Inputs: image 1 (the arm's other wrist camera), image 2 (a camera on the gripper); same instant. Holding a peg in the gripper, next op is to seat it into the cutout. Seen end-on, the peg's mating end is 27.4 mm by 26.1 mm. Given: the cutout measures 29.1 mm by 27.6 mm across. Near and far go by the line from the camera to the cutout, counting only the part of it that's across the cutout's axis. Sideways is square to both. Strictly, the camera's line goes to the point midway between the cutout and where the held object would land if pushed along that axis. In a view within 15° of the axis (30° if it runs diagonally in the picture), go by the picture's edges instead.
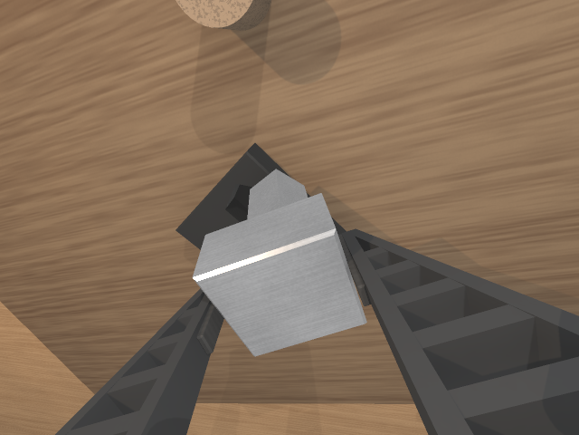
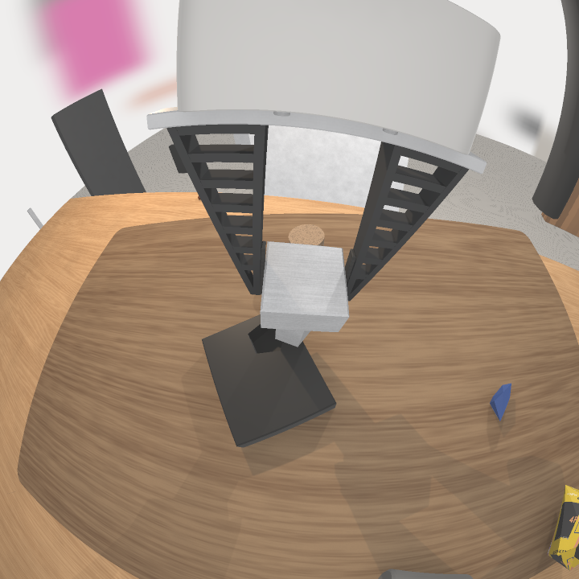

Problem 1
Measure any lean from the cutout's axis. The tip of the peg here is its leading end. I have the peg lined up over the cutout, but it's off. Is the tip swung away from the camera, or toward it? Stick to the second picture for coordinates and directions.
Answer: Away from the camera.
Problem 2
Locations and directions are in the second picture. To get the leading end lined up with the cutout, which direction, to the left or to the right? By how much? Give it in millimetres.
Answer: 19 mm left
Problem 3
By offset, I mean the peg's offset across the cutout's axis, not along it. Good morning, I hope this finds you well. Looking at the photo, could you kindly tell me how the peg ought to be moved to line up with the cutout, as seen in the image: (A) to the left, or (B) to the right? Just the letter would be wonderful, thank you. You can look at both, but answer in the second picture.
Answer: A
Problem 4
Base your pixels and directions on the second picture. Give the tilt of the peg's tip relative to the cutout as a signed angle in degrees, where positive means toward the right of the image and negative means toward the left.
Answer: -9°
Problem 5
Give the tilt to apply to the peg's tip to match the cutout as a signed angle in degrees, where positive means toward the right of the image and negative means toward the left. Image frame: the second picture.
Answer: +9°
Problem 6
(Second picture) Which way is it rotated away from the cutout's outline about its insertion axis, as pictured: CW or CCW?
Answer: CW
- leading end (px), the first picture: [277, 195]
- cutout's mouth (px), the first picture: [250, 207]
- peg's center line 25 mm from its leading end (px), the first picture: [280, 221]
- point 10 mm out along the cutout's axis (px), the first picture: [245, 215]
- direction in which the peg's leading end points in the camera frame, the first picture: [-0.08, -0.53, 0.85]
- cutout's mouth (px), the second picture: [267, 337]
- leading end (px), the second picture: [291, 328]
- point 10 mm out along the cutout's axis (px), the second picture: [264, 330]
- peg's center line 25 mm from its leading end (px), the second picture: [295, 314]
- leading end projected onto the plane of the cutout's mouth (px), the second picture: [292, 331]
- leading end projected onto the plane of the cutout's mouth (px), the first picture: [279, 191]
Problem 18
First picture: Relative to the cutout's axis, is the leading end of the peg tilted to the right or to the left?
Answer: left
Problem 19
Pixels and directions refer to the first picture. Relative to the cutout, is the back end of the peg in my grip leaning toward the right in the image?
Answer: Yes
